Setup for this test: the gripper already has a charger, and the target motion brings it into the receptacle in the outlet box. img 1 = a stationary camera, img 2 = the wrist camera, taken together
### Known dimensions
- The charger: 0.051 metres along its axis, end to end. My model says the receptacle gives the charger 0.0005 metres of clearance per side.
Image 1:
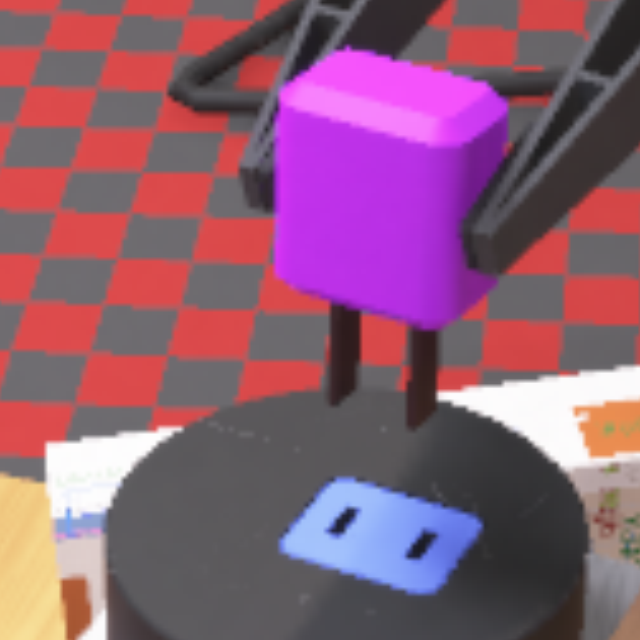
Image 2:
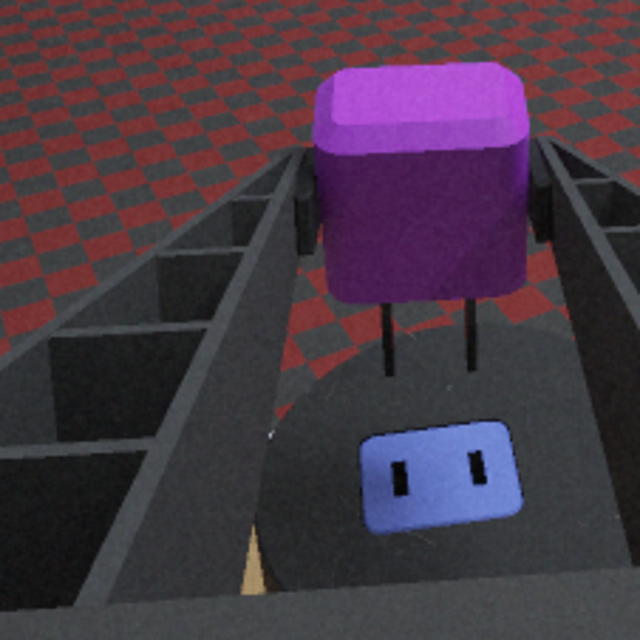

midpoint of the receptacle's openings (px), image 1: (382, 533)
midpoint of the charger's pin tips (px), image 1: (381, 409)
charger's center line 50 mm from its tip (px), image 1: (394, 88)
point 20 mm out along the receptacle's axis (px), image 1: (384, 421)
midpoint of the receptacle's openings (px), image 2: (438, 473)
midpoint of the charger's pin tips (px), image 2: (430, 360)
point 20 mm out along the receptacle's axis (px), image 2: (432, 380)
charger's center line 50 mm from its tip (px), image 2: (420, 97)
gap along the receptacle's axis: 23 mm
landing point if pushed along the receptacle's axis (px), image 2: (438, 467)
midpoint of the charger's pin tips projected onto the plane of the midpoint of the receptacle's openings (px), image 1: (378, 537)
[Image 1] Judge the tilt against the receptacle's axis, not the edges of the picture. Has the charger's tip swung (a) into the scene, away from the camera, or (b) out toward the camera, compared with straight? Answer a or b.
b
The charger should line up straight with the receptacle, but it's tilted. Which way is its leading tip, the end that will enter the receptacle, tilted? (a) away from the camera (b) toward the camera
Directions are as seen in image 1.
b
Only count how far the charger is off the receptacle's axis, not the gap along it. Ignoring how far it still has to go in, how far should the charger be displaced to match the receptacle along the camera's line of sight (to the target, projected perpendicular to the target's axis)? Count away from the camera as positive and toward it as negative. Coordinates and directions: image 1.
+1 mm
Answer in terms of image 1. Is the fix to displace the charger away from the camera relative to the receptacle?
Yes
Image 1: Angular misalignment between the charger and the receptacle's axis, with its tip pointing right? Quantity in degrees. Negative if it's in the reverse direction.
-1
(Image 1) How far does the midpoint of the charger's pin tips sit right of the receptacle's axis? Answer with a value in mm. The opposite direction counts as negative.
-1
